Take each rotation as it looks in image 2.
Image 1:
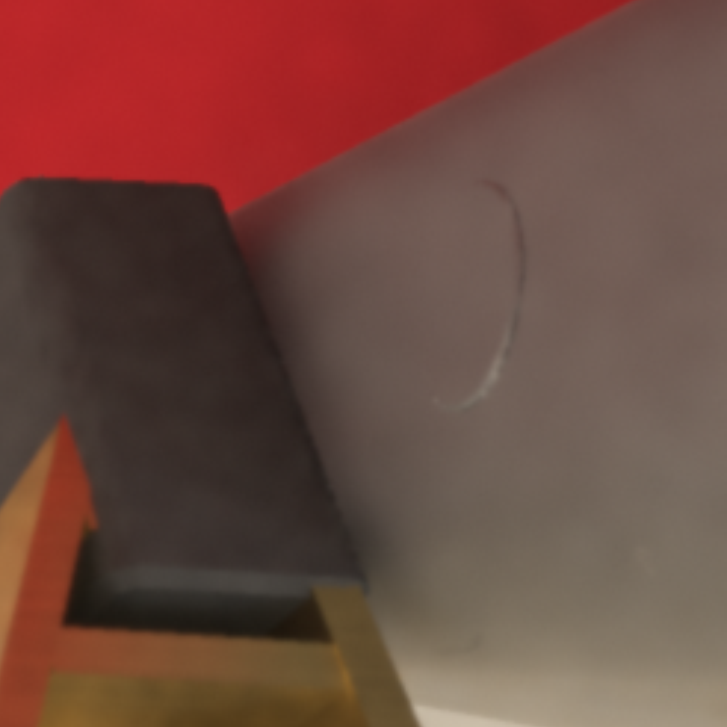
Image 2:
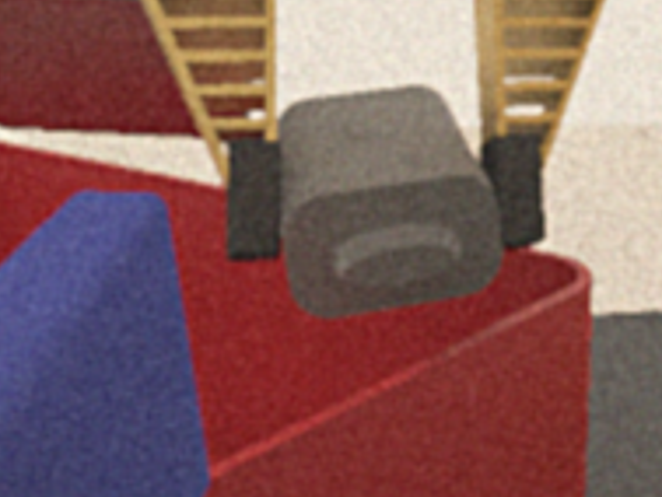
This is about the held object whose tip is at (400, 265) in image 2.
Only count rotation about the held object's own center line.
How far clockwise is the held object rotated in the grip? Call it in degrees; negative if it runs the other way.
-7

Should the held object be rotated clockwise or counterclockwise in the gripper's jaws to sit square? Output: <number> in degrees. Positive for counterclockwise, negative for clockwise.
-7
